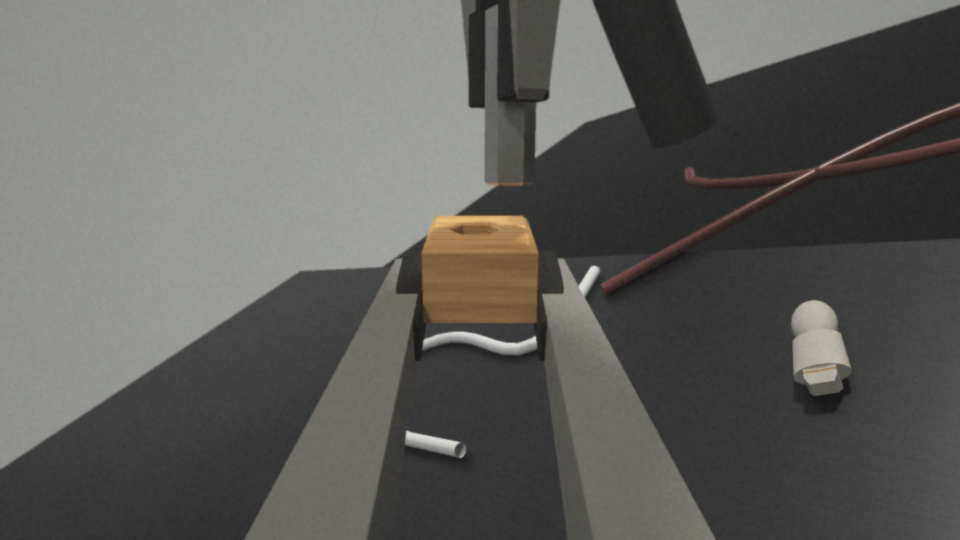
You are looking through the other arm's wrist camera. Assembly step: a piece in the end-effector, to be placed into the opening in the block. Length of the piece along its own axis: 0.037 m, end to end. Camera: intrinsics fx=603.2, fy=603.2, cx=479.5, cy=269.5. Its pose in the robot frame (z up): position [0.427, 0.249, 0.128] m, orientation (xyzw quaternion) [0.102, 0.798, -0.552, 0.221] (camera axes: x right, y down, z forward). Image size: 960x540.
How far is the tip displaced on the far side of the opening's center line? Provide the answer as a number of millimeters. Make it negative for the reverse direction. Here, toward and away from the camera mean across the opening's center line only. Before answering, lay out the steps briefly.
Tip at (509, 184), opening at (475, 228)
Gap along the axis ≈ 9.3 mm
Pushed straight in, it lands at (508, 225)
Its miss has a component of 3.1 px away from the camera
Scale that way ≈ 1.05 px/mm
Offset = 3.1 / 1.05 = 3.0 mm
Final answer: +3.0
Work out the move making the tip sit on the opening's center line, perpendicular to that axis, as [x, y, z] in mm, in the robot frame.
[6.4, 3.4, 3.6]
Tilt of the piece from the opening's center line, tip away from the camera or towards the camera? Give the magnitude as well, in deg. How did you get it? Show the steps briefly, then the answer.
If it were straight, the piece would be seen about 81° from end-on
It's seen about 88° from end-on
Its tail end leans 88 - 81 = 7° away from the camera, so its tip points towards the camera
Final answer: Towards, 7°
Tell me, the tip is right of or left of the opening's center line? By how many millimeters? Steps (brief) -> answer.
Tip at (509, 184), opening at (475, 228)
Gap along the axis ≈ 9.3 mm
Pushed straight in, it lands at (508, 225)
Its miss has a component of 33.7 px right
Scale that way ≈ 4.49 px/mm
Offset = 33.7 / 4.49 = 7.5 mm
Final answer: Right, 7.5 mm
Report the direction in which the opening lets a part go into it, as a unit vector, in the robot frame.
[0.46, 0.07, -0.88]
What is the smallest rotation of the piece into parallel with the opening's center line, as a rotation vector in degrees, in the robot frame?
[-7, 0, -3]
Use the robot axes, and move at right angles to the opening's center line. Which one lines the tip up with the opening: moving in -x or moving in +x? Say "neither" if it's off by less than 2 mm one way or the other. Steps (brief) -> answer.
Move right ≈ -7.5 mm, along [-0.88, -0.06, -0.46]
Move away from the camera ≈ -3.0 mm, along [0.09, -1.00, -0.04]
x: -7.5 × -0.88 + -3.0 × 0.09 = 6.3 mm
Final answer: +x
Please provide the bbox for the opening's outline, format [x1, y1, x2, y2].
[450, 223, 499, 234]
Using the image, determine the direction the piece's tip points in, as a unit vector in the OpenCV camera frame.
[-0.01, 0.98, 0.18]
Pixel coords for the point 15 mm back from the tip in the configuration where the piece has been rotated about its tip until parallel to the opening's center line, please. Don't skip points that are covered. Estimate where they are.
(510, 114)
